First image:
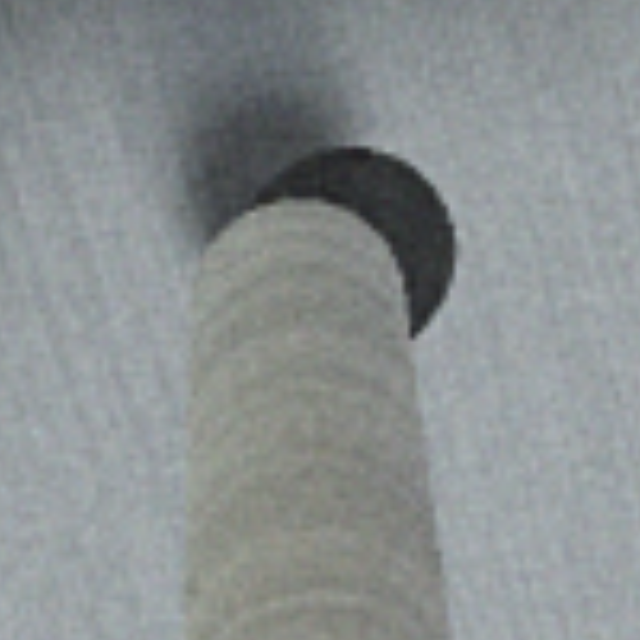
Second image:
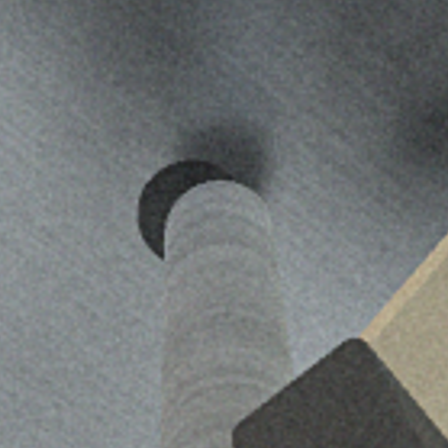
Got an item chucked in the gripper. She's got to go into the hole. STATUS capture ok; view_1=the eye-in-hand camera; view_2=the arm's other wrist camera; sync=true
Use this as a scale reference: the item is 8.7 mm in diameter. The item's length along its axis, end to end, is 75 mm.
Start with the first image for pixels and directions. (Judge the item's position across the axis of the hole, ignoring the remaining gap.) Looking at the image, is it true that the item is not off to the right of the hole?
Yes

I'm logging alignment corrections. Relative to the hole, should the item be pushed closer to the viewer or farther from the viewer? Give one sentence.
It should be pushed farther from the viewer.

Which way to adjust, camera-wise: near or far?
Far.

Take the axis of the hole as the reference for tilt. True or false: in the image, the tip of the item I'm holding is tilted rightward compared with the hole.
True
